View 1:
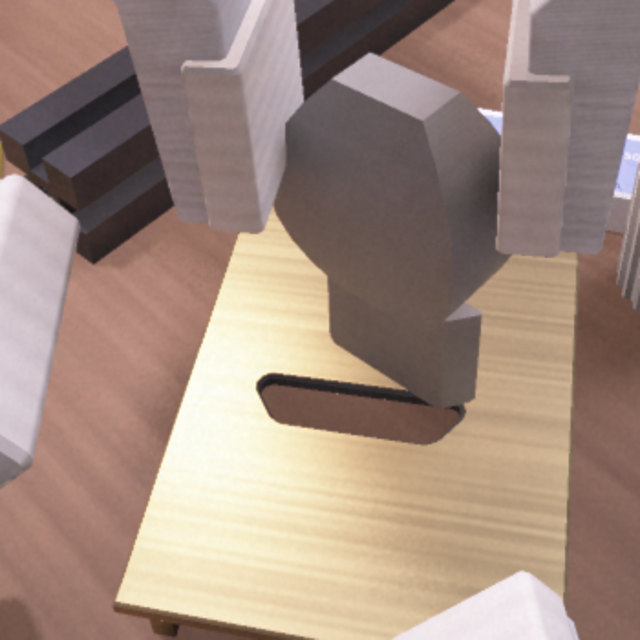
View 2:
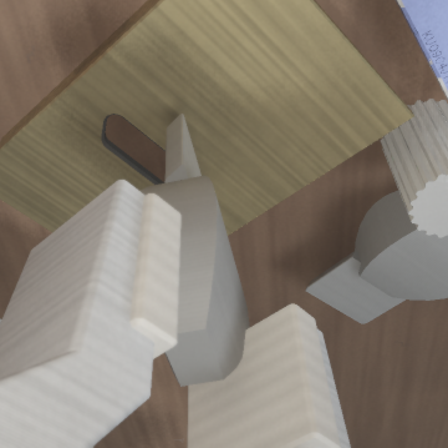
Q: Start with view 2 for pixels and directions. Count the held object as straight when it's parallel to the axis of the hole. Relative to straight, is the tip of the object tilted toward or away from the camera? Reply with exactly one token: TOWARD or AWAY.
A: AWAY
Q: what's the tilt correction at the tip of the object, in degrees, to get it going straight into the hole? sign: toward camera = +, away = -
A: +2°
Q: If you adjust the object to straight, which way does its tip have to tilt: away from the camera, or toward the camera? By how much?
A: Toward the camera, 2 degrees
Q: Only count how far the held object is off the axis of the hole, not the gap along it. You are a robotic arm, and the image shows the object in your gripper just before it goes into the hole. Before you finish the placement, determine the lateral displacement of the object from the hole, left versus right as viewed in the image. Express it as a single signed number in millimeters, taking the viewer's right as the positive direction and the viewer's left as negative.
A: +7 mm
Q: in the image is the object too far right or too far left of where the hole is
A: too far right
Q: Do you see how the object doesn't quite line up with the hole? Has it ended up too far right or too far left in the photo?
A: It's ended up too far right.
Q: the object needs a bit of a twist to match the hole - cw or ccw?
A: ccw
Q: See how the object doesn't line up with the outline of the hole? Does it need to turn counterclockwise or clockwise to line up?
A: counterclockwise
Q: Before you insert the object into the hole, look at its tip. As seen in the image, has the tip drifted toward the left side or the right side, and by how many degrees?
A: The left side, 2 degrees
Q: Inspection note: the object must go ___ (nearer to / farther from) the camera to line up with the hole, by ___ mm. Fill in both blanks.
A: Farther from, 2 mm
